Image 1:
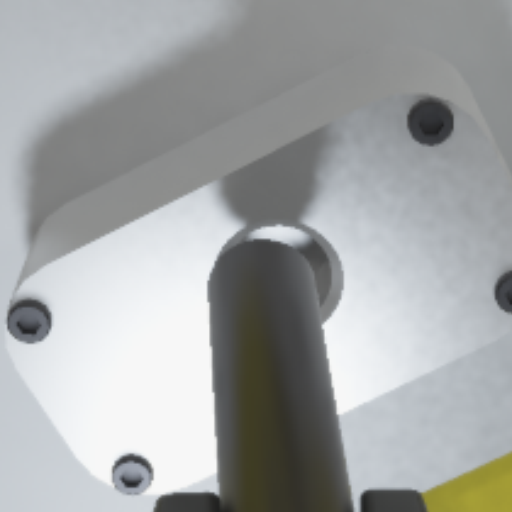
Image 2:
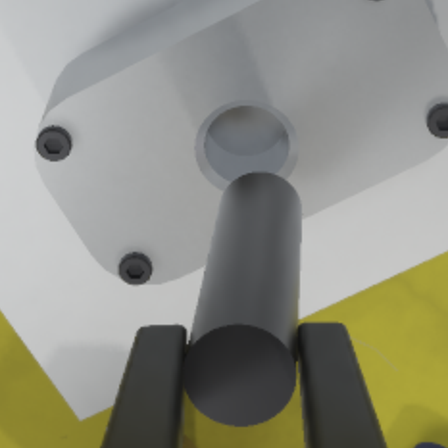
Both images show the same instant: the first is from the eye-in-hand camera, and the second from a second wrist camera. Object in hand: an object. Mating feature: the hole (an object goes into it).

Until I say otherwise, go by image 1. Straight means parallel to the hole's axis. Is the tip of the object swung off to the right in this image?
No.

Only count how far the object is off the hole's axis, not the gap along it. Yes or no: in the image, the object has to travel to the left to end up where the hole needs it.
No

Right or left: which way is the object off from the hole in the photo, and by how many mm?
Left, 2.1 mm

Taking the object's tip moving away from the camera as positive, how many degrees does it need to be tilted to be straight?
6°

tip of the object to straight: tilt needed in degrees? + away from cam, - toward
+6°

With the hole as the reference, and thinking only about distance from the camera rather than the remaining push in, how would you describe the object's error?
Closer to the camera than the target
